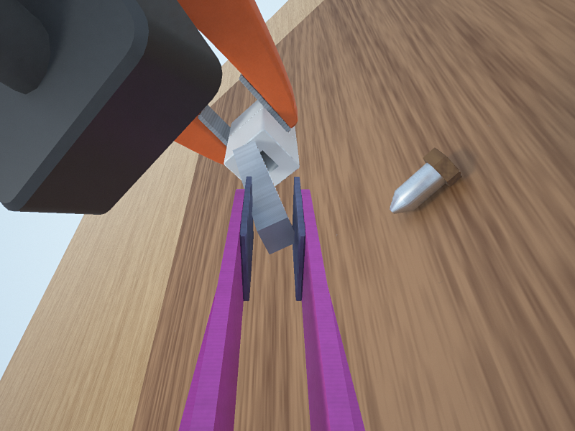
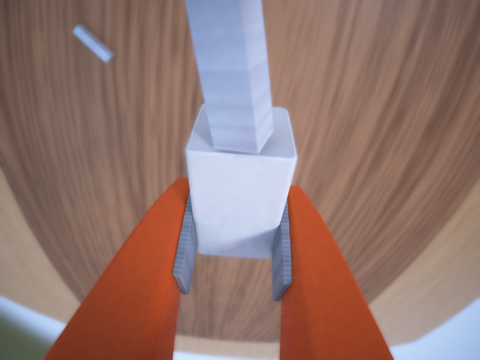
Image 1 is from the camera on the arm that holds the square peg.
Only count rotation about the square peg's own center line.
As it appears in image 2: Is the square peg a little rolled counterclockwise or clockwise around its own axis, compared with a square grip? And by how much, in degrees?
counterclockwise, 22 degrees

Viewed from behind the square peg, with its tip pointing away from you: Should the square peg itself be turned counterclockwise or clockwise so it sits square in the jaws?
clockwise

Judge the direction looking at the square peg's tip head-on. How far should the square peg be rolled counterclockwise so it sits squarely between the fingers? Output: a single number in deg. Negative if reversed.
22
